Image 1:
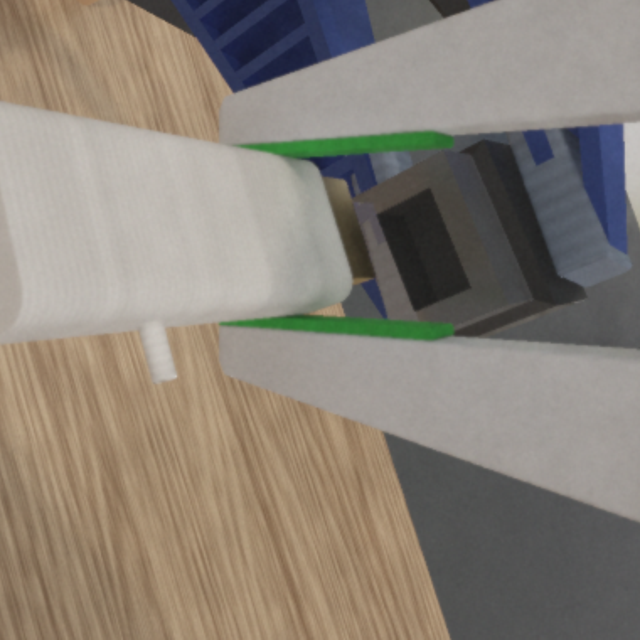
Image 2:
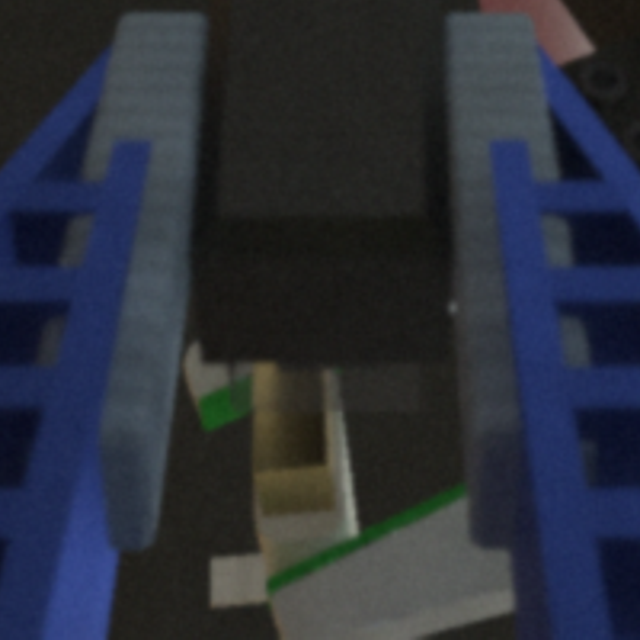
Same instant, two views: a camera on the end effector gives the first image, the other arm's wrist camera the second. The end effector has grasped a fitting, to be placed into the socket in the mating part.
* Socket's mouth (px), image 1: [422, 250]
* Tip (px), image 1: [338, 238]
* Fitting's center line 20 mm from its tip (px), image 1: [227, 232]
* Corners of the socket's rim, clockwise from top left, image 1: [375, 214], [429, 187], [471, 288], [414, 312]
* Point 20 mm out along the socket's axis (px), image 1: [329, 254]
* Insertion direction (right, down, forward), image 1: [0.60, -0.01, 0.80]
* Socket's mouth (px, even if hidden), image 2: [327, 294]
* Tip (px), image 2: [290, 405]
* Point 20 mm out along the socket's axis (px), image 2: [330, 419]
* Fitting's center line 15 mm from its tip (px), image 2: [305, 491]
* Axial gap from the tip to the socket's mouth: 12 mm
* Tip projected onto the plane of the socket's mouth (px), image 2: [285, 330]
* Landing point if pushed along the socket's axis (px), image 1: [389, 237]
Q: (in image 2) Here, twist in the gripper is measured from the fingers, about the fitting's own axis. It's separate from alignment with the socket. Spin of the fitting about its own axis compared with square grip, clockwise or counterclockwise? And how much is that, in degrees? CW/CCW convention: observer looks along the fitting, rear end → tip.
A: 20 deg counterclockwise
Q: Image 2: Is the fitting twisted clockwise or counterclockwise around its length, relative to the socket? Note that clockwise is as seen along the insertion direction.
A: Clockwise
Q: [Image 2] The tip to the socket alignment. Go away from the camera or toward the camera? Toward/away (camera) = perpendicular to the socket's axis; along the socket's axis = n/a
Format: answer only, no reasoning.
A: Away
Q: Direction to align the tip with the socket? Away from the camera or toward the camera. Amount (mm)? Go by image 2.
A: 3 mm away
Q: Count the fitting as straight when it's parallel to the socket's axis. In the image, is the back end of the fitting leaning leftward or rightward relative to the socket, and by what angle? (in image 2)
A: Rightward, 3°
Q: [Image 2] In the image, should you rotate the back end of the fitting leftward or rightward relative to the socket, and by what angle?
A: Leftward, 3°
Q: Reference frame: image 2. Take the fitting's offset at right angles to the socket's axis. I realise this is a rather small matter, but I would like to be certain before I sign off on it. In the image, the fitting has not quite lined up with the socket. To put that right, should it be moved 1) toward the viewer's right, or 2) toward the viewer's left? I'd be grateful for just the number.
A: 1
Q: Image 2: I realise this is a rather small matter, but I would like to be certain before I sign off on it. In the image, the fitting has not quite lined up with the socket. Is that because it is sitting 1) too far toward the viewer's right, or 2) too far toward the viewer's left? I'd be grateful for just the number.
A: 2
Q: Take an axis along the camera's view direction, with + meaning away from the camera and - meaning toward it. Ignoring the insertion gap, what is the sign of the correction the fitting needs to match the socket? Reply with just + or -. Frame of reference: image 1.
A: -
